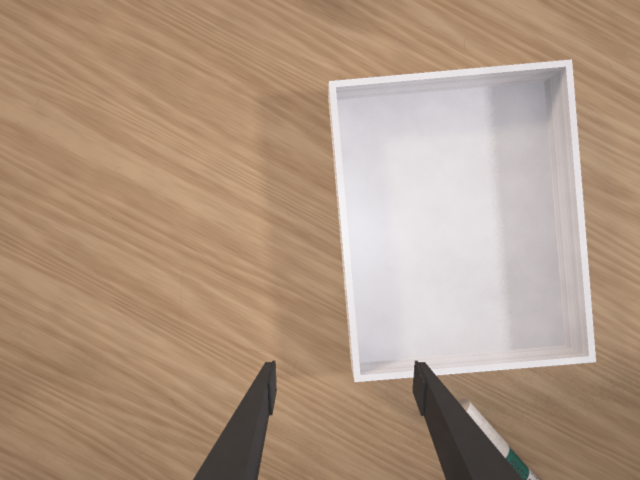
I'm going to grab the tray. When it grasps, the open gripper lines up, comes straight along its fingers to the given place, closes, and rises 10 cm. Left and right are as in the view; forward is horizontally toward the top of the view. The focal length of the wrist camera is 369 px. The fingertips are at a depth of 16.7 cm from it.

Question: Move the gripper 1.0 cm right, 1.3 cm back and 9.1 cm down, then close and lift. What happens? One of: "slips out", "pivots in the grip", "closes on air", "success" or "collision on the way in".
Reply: collision on the way in

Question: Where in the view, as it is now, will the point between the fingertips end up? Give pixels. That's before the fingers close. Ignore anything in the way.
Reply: (350, 345)

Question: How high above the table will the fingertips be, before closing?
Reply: 0.2 cm

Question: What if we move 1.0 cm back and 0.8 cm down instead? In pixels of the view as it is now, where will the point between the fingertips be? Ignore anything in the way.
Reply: (344, 390)

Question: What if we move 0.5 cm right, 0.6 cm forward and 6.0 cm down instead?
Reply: (347, 329)

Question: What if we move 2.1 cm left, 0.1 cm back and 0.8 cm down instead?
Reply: (299, 372)

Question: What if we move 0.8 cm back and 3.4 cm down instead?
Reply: (340, 367)
